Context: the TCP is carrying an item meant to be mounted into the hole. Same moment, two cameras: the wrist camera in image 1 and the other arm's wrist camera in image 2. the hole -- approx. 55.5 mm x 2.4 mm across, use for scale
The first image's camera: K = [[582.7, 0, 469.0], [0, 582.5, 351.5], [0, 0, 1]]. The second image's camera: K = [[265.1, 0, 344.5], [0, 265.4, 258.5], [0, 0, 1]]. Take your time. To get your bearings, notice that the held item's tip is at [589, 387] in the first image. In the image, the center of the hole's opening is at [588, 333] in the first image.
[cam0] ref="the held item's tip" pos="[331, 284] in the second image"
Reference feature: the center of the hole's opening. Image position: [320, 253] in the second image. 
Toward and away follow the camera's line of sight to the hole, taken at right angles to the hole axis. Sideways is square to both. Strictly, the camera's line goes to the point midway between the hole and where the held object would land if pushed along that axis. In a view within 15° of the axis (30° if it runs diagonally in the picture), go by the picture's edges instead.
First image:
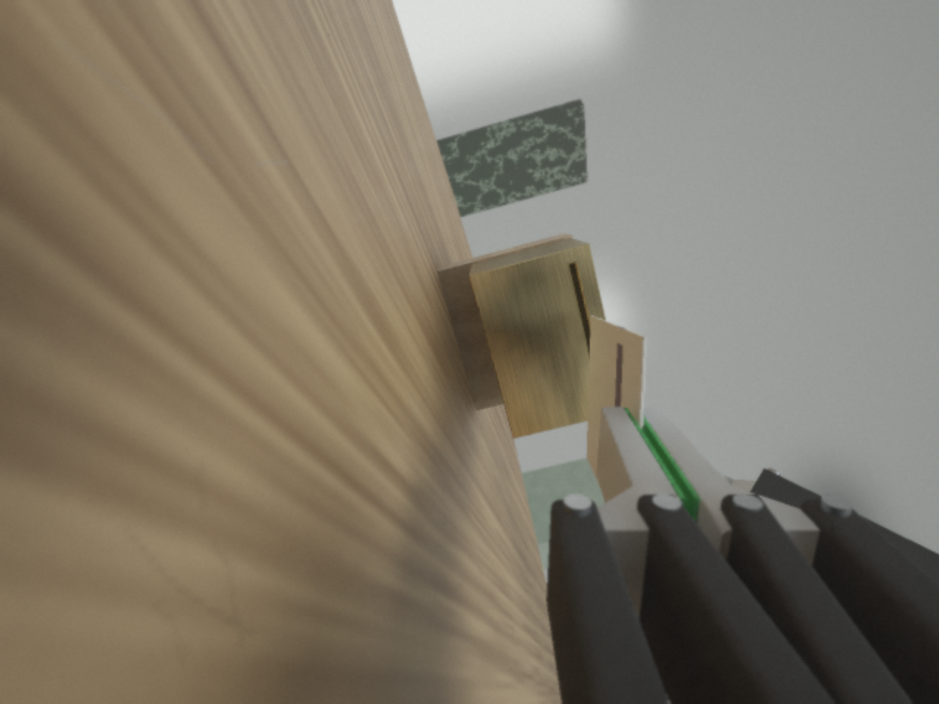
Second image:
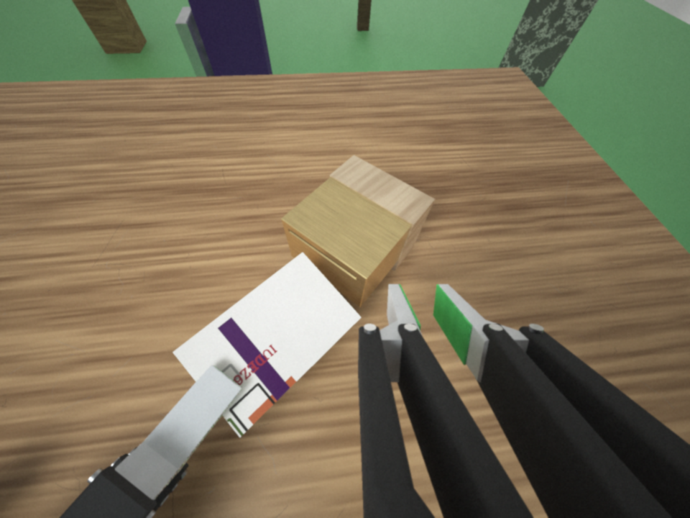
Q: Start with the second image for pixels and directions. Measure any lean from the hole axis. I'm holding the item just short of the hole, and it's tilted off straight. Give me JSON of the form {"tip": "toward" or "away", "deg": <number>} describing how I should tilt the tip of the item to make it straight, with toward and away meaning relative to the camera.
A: {"tip": "away", "deg": 2.9}
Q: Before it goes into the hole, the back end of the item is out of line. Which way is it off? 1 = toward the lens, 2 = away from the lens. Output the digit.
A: 2
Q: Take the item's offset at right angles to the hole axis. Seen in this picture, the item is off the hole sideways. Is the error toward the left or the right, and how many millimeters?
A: Toward the right, 18.4 mm
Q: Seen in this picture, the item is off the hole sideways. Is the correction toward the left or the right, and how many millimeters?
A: Toward the left, 18.4 mm
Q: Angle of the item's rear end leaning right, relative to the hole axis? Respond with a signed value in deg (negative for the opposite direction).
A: -6.3
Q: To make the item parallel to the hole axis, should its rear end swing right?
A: yes
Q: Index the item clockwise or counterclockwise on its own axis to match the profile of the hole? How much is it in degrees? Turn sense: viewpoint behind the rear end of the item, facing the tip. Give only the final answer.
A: 15.1 degrees counterclockwise
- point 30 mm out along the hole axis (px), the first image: [603, 351]
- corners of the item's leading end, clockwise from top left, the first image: [590, 319], [593, 319], [588, 452], [586, 452]
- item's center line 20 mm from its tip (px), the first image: [597, 397]
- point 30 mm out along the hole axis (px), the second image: [287, 286]
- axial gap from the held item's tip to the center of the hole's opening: 10.7 mm
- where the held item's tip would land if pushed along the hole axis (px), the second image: [342, 272]
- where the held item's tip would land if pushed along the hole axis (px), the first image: [585, 379]
